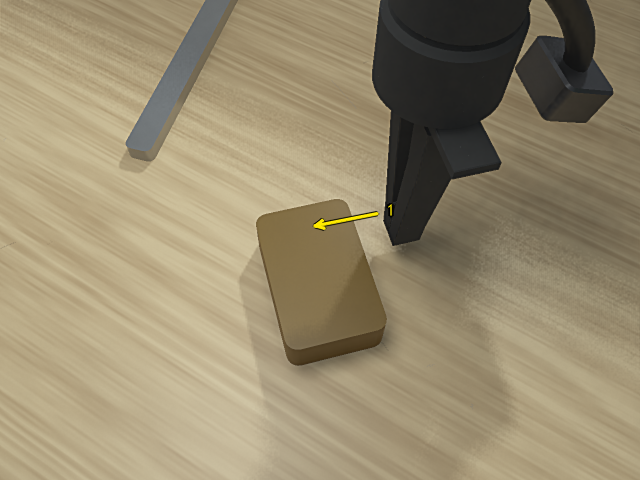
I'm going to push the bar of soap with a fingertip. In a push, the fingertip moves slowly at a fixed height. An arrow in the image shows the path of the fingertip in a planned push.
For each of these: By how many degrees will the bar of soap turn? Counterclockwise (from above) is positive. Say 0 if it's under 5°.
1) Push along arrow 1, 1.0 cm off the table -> 24
